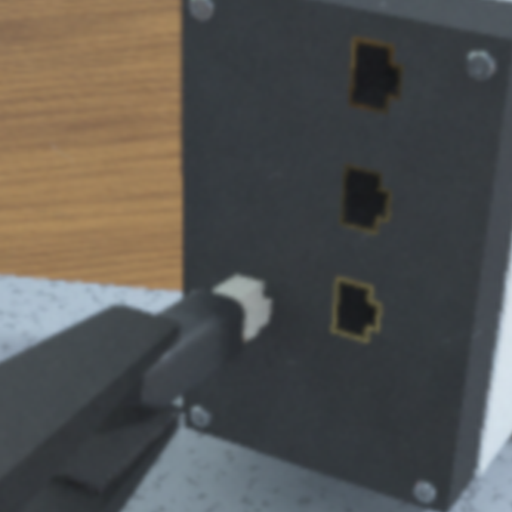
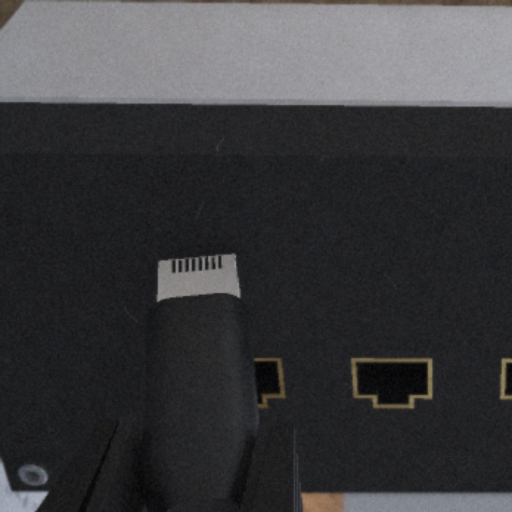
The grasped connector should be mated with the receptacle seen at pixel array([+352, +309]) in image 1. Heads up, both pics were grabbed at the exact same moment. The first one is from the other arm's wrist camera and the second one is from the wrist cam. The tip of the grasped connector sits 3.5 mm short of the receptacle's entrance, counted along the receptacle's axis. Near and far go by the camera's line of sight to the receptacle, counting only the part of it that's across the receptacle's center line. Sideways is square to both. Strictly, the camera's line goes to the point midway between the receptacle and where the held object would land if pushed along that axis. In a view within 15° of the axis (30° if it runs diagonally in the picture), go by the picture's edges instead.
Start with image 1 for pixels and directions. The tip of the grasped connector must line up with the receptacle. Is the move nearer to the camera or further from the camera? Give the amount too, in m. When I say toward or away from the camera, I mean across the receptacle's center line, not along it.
0.0169 m nearer

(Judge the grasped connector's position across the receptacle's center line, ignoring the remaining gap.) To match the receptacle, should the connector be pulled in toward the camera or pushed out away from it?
Pulled in

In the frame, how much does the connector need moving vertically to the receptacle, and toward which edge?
16.8 mm, toward the bottom edge

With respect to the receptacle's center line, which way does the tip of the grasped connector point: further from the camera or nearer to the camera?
further

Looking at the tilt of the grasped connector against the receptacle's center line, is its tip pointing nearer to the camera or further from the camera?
further

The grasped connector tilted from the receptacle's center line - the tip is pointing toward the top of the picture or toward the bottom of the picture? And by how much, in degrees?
5.2° down

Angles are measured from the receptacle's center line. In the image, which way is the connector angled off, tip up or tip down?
Tip down
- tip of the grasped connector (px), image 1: x=247, y=304
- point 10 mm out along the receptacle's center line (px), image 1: x=331, y=331
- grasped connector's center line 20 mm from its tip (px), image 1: x=205, y=331
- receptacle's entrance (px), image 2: x=243, y=377
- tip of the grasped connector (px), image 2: x=199, y=274
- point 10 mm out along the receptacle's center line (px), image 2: x=233, y=415
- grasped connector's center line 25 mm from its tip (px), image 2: x=201, y=374
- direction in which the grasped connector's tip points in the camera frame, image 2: [-0.20, -0.61, 0.77]
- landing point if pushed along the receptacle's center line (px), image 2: x=203, y=261
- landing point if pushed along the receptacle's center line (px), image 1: x=255, y=296

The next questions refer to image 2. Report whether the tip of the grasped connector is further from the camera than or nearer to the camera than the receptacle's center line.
nearer

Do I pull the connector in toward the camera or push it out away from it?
Push it out away from the camera, 21.0 mm.
